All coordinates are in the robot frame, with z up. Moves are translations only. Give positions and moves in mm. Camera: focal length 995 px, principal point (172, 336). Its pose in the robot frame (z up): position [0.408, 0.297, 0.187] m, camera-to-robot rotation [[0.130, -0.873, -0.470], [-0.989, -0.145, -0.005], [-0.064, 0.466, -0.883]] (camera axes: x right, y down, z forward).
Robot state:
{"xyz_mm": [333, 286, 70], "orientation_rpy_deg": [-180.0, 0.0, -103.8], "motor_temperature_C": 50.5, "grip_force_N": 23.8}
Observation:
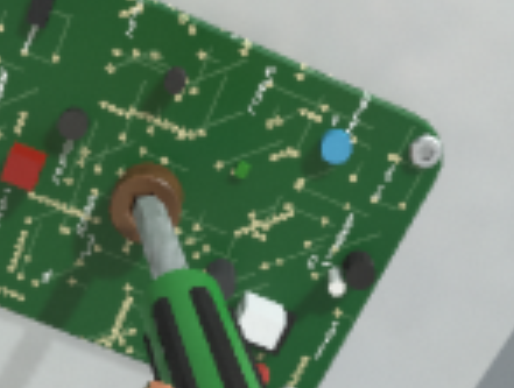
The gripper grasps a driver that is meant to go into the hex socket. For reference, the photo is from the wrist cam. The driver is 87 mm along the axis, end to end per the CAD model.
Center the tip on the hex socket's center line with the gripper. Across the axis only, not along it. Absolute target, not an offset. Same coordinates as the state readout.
[330, 287, 70]
